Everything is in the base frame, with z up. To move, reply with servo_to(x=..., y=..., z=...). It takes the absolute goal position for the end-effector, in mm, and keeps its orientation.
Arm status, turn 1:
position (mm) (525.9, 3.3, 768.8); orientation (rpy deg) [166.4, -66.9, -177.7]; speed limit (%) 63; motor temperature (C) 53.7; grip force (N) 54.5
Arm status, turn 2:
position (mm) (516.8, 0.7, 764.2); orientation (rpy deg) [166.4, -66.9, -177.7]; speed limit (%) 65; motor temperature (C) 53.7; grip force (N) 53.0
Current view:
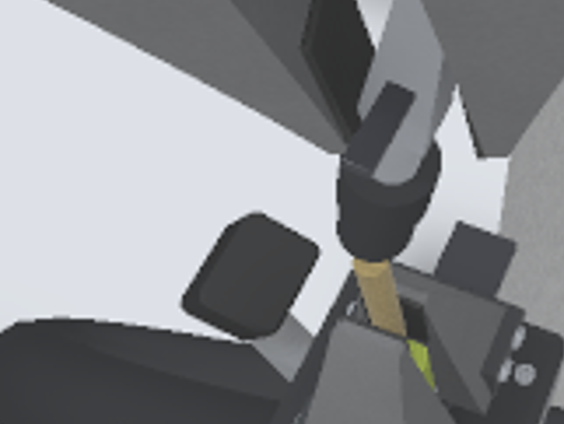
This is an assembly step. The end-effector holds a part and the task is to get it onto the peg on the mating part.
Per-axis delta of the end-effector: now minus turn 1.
(-9.1, -2.6, -4.6)

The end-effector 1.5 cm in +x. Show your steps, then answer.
Now at (516.8, 0.7, 764.2)
Move by (15.0, 0.0, 0.0)
x: 516.8 + 15.0 = 531.8
y: 0.7 + 0.0 = 0.7
z: 764.2 + 0.0 = 764.2
So: servo_to(x=531.8, y=0.7, z=764.2)
